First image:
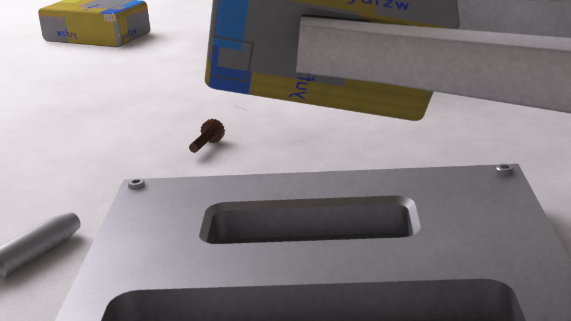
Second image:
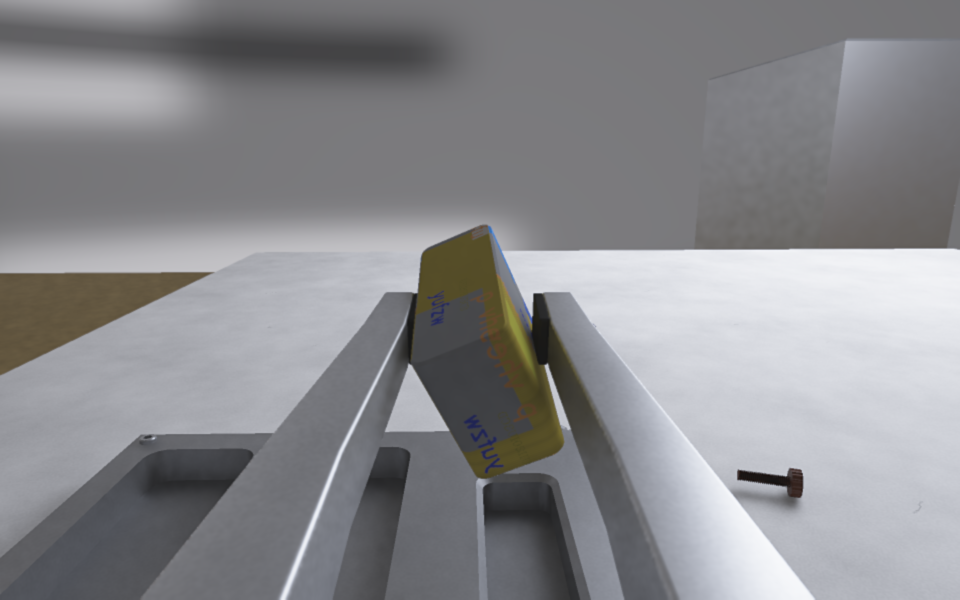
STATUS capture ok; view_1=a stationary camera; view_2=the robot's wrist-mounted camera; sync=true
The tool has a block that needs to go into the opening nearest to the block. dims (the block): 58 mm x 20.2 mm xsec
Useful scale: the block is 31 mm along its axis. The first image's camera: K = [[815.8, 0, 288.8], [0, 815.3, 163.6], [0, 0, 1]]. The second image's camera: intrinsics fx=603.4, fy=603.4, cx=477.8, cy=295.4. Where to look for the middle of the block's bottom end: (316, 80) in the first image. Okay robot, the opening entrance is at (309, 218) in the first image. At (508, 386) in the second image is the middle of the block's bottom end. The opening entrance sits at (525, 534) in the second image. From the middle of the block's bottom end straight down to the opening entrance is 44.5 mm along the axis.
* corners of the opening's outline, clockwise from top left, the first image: (213, 205), (407, 197), (415, 233), (204, 241)
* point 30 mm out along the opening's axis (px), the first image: (304, 124)
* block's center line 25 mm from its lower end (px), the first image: (334, 5)
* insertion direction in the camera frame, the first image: [0.06, 0.91, 0.42]
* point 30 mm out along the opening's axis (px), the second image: (527, 432)
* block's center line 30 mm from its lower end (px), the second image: (458, 286)
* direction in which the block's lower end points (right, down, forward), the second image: [0.40, 0.81, 0.43]
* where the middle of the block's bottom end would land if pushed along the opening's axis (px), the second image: (506, 544)
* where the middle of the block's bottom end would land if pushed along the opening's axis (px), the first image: (322, 226)
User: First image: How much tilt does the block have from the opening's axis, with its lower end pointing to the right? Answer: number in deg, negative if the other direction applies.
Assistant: -12
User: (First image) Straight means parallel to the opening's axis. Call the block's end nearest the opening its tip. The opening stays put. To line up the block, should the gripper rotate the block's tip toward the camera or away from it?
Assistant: Rotate the tip 24° toward the camera.
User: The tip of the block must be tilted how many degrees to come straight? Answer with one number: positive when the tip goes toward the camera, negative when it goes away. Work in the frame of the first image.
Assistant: +24°
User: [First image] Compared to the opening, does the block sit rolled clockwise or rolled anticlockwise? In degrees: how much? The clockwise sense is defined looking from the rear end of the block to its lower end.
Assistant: clockwise, 1°
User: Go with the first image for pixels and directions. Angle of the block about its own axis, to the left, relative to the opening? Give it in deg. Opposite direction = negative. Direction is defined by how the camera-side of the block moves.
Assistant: 1
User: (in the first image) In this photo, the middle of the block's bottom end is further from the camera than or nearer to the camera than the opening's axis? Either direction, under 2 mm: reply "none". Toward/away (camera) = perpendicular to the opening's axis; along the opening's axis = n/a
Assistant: nearer
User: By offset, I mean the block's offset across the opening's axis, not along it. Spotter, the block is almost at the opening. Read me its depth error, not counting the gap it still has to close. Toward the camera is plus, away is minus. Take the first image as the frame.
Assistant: +5 mm
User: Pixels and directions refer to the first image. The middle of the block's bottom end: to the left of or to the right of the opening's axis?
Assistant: right
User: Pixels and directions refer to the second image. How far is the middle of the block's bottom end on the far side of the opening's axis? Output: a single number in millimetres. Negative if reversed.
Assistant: -4
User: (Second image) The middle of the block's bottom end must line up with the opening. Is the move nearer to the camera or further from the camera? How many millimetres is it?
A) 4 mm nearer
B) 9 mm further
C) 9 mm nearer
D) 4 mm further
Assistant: D
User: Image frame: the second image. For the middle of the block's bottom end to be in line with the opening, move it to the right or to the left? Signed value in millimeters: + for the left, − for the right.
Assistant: -5
